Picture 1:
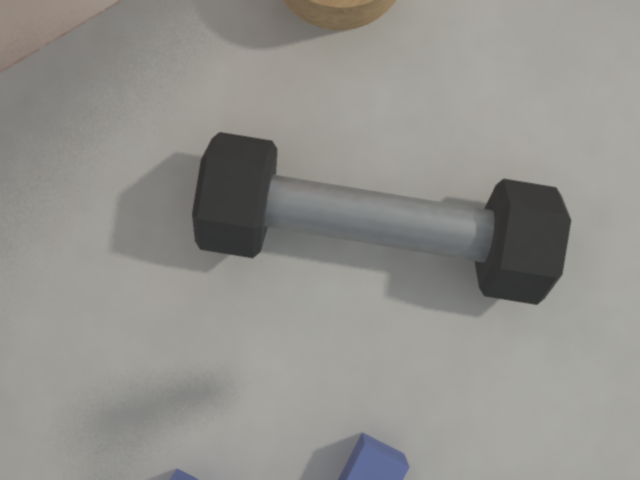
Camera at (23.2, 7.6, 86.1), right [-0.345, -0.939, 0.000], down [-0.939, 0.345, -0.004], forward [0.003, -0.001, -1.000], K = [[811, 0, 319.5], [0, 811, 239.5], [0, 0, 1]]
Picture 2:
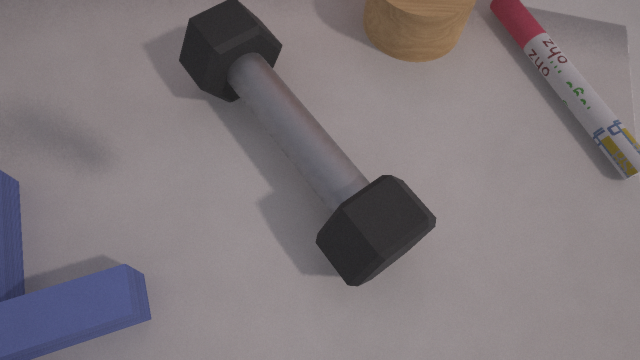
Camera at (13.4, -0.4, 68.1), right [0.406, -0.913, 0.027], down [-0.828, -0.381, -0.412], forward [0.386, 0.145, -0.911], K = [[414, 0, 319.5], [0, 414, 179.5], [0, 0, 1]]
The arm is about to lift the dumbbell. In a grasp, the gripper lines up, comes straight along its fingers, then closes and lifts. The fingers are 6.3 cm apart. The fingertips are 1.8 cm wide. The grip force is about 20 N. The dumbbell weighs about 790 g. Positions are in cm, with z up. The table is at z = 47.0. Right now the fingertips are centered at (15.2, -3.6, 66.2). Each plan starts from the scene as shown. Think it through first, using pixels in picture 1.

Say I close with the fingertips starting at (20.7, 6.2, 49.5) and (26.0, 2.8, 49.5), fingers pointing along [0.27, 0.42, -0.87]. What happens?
Open fingertips: (368, 283) and (399, 147)
Their height above the table: 2.5 cm
Way in: clear.
The fingers overlap it by 1.7 cm from their tips.
Width at the pads: 2.3 cm
Once gripped, the pads press on it about 5° from head-on.
Weight: about 790 g
Center of mass: (378, 218)
The pads can hold that.
Answer: It's held firmly, and lifts cleanly.

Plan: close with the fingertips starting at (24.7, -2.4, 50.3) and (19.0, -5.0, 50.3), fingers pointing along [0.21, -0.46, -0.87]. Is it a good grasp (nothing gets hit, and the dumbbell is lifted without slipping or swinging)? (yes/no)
Open fingertips: (520, 132) and (620, 234)
Their height above the table: 3.3 cm
Way in: clear.
The fingers overlap it by 2.1 cm from their tips.
They meet a corner or a slope.
That's too steep for friction to hold.
Answer: no

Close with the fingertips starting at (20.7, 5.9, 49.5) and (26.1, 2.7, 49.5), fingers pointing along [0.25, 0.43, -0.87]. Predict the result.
Open fingertips: (375, 282) and (398, 144)
Their height above the table: 2.5 cm
Way in: clear.
The fingers overlap it by 1.7 cm from their tips.
Width at the pads: 2.3 cm
Once gripped, the pads press on it head-on.
Weight: about 790 g
Center of mass: (378, 218)
The pads can hold that.
Answer: It's held firmly, and lifts cleanly.

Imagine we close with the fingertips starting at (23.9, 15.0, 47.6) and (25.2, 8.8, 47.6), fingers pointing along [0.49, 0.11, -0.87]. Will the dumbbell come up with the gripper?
Open fingertips: (168, 282) and (280, 211)
Their height above the table: 0.6 cm
Way in: a finger hits the dumbbell at (310, 223).
Answer: No

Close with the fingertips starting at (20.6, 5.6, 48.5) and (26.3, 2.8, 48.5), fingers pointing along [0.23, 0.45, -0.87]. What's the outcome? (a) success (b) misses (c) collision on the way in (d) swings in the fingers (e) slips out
Open fingertips: (378, 279) and (393, 145)
Their height above the table: 1.5 cm
Way in: clear.
The fingers overlap it by 2.9 cm from their tips.
Width at the pads: 2.3 cm
Once gripped, the pads press on it head-on.
Weight: about 790 g
Center of mass: (378, 218)
The pads can hold that.
Answer: a

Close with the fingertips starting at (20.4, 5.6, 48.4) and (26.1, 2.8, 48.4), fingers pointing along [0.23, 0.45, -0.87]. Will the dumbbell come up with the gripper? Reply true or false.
Open fingertips: (380, 283) and (395, 149)
Their height above the table: 1.4 cm
Way in: clear.
The fingers overlap it by 2.9 cm from their tips.
Width at the pads: 2.4 cm
Once gripped, the pads press on it head-on.
Weight: about 790 g
Center of mass: (378, 218)
The pads can hold that.
Answer: true
